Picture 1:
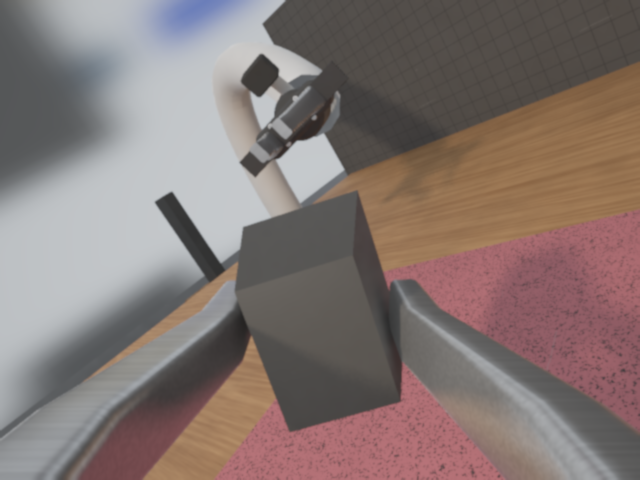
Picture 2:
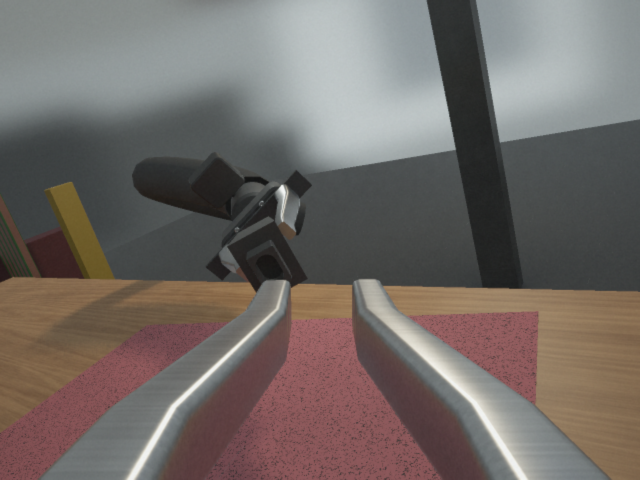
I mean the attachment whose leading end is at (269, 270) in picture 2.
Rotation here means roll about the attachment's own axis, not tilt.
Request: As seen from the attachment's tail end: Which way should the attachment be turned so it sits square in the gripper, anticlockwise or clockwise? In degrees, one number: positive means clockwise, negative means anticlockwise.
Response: 18
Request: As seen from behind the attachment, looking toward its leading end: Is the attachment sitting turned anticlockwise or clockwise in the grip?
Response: Anticlockwise
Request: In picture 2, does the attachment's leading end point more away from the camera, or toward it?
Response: Toward
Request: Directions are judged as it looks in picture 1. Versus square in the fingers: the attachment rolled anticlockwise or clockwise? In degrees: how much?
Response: Anticlockwise, 18 degrees
